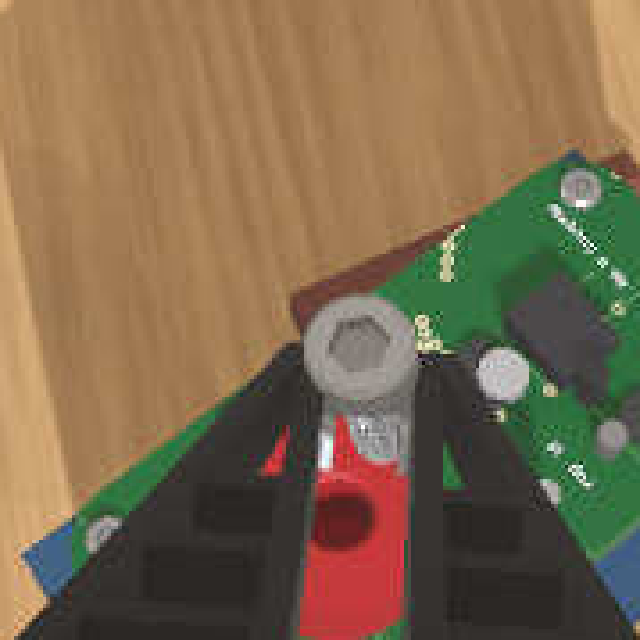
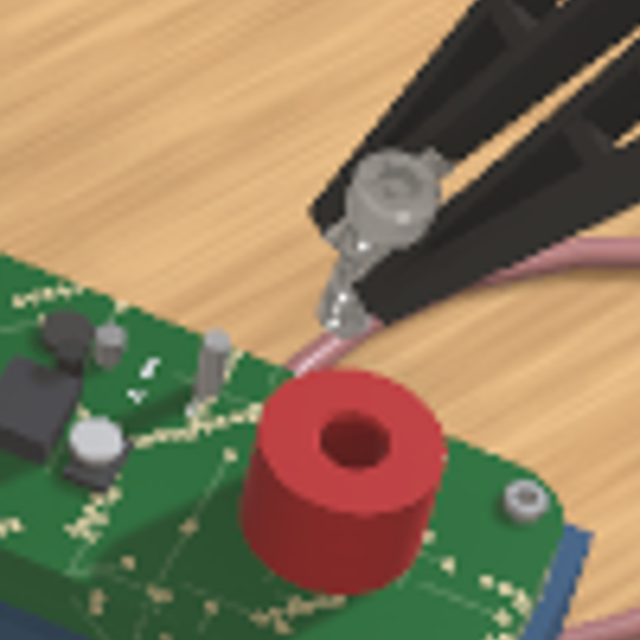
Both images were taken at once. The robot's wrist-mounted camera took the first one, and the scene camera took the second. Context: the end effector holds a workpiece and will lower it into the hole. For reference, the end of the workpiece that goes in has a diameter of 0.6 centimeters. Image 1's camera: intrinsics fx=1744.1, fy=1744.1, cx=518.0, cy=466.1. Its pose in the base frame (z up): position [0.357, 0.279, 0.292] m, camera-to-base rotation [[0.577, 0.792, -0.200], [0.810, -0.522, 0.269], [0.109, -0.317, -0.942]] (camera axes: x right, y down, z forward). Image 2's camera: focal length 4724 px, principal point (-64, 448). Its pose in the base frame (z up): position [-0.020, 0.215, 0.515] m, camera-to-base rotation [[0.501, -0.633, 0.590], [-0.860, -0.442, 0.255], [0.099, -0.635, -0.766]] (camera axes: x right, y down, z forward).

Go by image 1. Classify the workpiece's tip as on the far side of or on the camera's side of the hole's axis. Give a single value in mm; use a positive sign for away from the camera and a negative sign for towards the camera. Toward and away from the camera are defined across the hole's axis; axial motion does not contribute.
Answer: 2.7
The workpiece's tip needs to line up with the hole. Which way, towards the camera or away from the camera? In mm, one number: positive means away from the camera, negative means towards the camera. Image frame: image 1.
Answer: -2.7
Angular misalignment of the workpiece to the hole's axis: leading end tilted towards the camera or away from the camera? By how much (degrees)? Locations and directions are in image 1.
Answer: Away, 2°
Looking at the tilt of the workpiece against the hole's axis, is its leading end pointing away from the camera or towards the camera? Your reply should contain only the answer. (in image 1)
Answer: Away
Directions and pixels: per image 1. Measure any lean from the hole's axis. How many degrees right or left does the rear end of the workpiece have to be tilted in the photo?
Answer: 7° right.
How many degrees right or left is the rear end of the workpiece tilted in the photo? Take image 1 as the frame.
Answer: 7° left.
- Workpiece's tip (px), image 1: (383, 434)
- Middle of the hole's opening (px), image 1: (338, 511)
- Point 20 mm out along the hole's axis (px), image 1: (340, 448)
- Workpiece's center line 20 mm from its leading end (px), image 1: (364, 362)
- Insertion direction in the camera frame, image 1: [-0.11, 0.32, 0.94]
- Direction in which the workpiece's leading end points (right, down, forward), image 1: [0.01, 0.29, 0.96]
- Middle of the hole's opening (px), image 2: (352, 439)
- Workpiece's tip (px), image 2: (342, 317)
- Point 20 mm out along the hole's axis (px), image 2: (383, 322)
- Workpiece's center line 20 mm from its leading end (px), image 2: (389, 207)
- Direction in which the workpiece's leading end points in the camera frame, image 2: [-0.18, 0.55, 0.81]
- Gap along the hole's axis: 17.4 mm
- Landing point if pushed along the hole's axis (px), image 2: (316, 419)
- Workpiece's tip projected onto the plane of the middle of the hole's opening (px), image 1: (377, 490)
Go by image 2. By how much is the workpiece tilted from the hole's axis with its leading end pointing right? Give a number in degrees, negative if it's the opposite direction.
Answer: -6
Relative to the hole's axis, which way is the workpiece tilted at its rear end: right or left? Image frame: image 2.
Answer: Right
